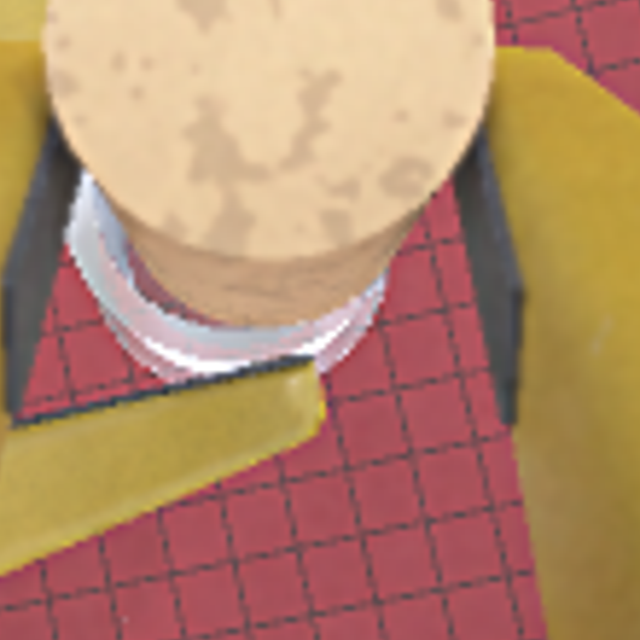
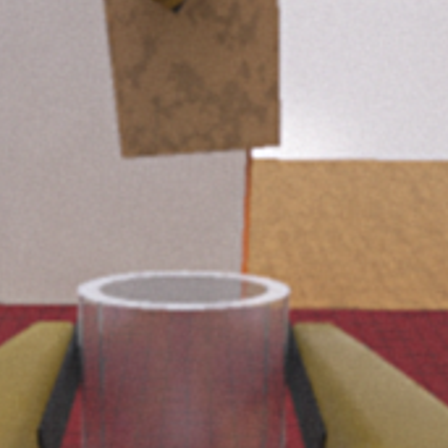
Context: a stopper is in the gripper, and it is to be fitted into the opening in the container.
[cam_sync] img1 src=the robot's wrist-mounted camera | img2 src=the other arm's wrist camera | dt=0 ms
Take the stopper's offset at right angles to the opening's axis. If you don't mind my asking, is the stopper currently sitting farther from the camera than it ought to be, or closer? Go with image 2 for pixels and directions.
farther
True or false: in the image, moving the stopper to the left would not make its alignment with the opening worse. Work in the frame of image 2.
True
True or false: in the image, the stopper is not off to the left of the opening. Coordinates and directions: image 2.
True
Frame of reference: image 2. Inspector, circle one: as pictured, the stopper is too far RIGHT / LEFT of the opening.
Right
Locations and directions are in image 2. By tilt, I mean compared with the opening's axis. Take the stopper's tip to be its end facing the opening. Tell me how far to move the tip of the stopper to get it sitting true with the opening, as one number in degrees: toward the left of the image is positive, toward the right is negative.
4.2°
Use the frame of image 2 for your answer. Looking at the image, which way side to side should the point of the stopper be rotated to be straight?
Left
